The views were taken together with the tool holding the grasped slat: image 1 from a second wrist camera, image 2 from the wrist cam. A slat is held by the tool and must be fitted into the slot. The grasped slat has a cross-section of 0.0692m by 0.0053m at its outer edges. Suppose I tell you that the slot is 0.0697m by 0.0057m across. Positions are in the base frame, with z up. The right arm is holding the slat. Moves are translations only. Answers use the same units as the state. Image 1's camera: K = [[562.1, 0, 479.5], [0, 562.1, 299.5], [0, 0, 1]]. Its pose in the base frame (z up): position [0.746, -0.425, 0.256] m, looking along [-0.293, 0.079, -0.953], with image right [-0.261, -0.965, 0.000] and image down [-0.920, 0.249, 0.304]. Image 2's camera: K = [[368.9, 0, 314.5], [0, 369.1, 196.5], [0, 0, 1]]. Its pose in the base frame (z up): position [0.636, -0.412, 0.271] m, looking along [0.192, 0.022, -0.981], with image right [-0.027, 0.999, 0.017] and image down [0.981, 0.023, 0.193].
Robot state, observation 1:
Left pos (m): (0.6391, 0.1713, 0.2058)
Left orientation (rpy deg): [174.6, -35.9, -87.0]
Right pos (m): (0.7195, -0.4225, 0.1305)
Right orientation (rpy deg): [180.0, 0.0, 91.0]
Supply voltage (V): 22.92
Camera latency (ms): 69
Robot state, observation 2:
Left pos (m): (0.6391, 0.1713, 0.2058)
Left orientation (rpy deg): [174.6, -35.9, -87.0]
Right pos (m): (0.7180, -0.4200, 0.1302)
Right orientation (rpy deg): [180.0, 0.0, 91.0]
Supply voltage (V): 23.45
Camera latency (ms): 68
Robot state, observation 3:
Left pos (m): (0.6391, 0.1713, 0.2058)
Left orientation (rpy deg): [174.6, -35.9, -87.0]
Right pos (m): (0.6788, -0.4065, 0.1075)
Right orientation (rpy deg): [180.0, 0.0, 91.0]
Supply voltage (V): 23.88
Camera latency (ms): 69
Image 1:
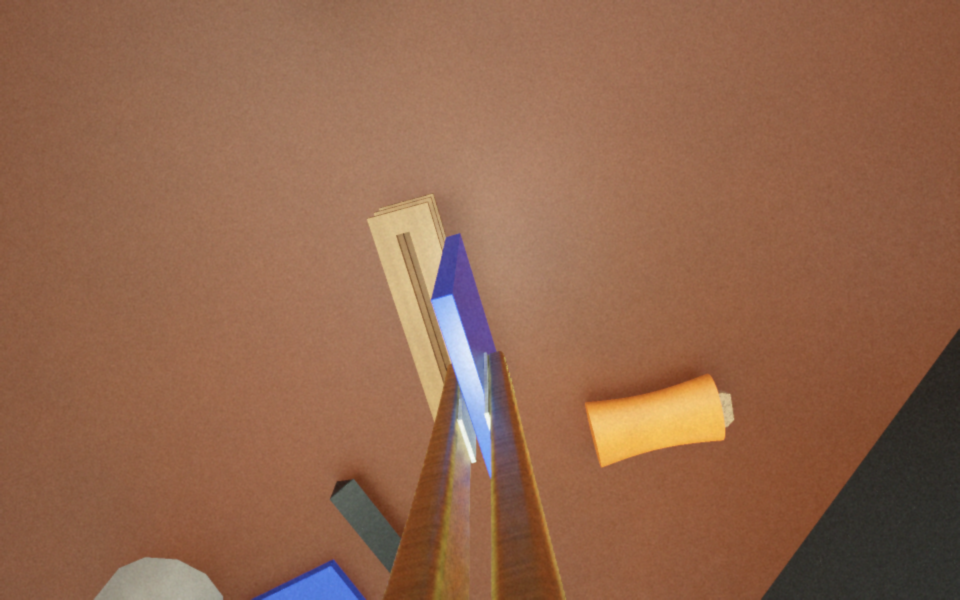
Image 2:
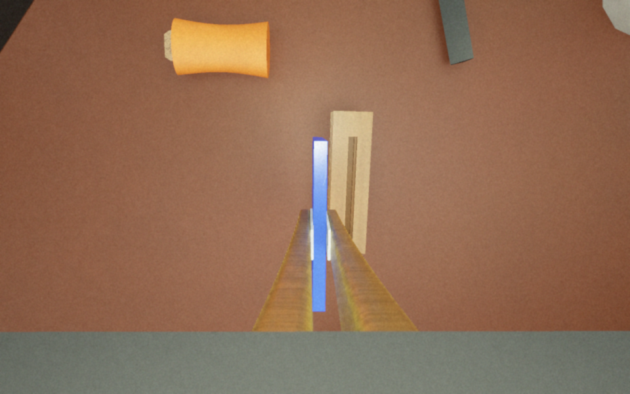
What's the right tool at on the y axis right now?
-0.4065 m
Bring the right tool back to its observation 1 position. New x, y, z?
(0.7195, -0.4225, 0.1305)
